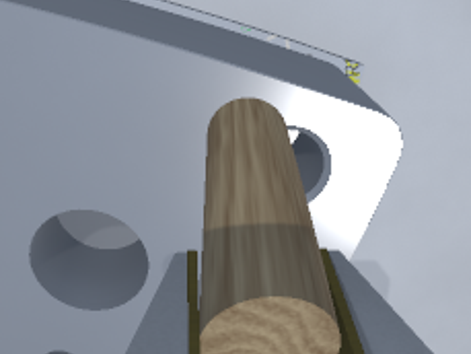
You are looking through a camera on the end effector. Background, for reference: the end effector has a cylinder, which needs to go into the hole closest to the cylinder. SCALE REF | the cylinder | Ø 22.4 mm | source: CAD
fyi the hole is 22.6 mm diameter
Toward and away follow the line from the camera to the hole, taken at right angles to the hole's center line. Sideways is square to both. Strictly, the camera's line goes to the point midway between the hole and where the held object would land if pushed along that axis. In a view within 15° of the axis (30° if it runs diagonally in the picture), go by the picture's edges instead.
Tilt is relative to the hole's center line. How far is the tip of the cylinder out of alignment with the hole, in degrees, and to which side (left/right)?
4.3 degrees, right

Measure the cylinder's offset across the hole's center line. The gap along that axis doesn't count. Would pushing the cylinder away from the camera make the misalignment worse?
No

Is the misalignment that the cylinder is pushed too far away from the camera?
No

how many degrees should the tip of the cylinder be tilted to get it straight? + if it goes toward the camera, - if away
-2.7°

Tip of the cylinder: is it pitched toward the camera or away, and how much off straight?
Toward, 2.7°

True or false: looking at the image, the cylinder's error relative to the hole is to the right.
False
